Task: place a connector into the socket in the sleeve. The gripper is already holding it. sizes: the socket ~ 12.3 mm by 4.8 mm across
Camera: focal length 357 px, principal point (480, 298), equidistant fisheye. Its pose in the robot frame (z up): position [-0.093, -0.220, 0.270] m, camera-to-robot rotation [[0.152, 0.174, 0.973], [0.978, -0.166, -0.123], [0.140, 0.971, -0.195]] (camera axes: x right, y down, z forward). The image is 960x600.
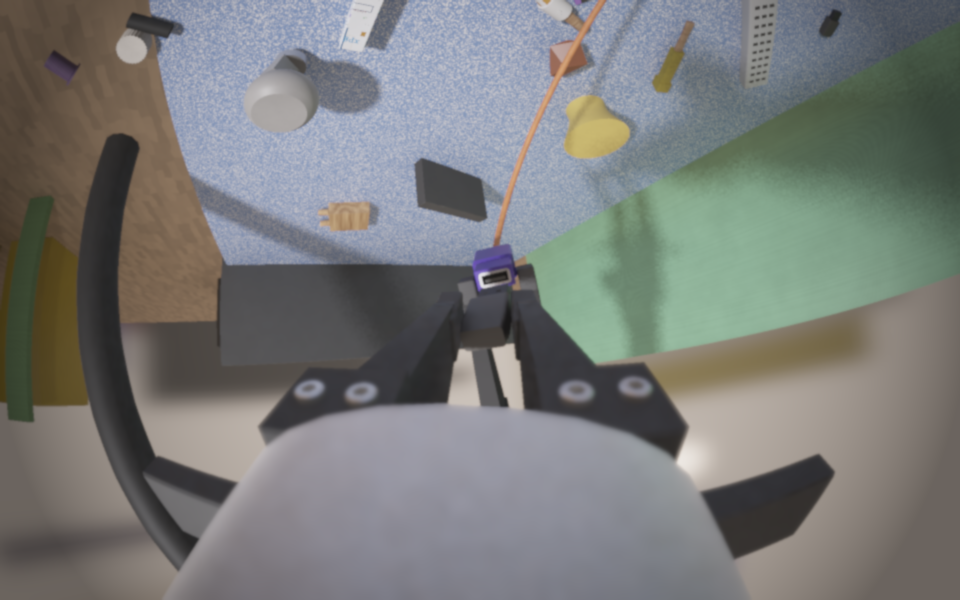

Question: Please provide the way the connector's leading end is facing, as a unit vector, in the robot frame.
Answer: [0.79, 0.12, -0.60]
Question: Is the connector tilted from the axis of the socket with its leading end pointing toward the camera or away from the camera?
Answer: toward
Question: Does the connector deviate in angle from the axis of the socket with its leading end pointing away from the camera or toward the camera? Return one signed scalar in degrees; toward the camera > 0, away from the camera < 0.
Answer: 8
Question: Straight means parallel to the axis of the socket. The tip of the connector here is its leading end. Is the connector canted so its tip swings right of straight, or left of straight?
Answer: Right
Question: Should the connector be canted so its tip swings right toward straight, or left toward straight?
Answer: Left
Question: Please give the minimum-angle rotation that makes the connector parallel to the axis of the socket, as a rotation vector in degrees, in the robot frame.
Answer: [-4, -6, -7]
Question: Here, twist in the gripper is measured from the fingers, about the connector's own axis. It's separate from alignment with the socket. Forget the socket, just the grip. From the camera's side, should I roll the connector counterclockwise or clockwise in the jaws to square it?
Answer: clockwise
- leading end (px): (495, 290)
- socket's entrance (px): (495, 278)
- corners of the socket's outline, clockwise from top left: (480, 276), (507, 270), (509, 280), (483, 285)
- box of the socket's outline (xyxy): [480, 270, 509, 285]
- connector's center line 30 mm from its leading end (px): (485, 329)
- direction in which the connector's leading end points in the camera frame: [0.15, -0.47, 0.87]
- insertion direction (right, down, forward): [0.03, -0.35, 0.94]
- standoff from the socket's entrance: 17.5 mm
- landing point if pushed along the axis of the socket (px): (495, 278)
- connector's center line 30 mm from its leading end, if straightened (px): (495, 319)
